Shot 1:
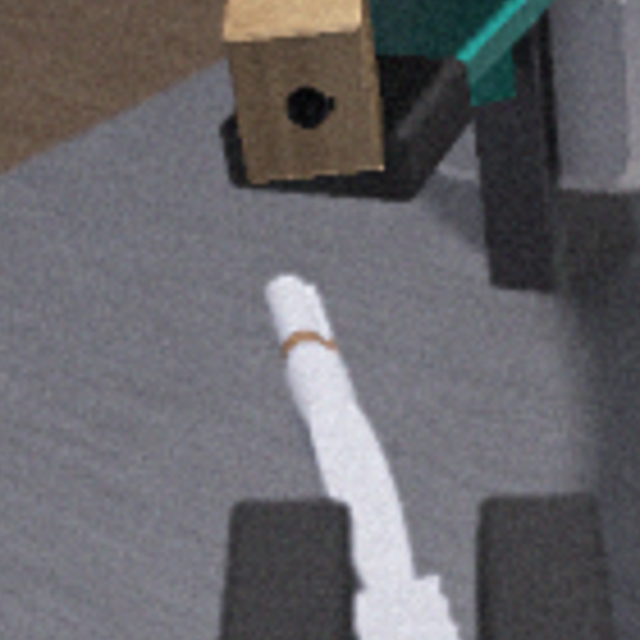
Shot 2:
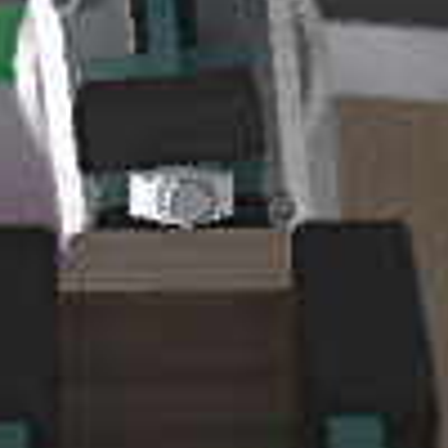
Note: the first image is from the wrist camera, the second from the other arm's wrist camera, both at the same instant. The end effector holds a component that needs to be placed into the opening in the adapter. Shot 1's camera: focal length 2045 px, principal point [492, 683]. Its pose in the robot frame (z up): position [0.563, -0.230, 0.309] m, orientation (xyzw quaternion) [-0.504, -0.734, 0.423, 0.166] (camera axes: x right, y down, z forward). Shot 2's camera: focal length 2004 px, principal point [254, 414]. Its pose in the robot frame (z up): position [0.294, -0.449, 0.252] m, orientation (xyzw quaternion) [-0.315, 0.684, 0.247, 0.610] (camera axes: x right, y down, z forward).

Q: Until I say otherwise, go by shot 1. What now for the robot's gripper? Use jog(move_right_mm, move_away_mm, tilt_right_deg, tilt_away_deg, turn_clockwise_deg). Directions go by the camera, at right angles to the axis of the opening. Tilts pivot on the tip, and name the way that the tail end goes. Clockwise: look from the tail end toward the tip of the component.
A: jog(0.8, -1.2, -11, 3, 1)

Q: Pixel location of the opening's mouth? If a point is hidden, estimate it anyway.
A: [307, 107]

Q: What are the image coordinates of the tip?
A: [286, 295]

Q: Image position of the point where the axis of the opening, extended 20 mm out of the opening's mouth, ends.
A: [301, 202]

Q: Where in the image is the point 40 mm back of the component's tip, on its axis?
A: [374, 559]

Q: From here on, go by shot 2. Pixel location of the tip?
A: [187, 202]

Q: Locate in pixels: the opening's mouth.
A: [178, 319]

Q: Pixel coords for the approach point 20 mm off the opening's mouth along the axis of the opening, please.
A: [177, 253]

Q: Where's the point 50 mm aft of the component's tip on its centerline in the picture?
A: [181, 190]

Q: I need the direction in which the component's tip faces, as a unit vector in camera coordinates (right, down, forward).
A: [0.05, 0.13, -0.99]

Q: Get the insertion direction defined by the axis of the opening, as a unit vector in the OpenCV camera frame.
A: [0.04, 0.32, -0.95]

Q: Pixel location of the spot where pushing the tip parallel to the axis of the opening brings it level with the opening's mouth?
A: [191, 306]

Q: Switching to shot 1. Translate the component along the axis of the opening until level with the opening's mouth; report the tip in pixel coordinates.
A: [298, 118]

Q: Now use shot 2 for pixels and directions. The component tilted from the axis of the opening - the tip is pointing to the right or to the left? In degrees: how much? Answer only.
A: right, 0.6°
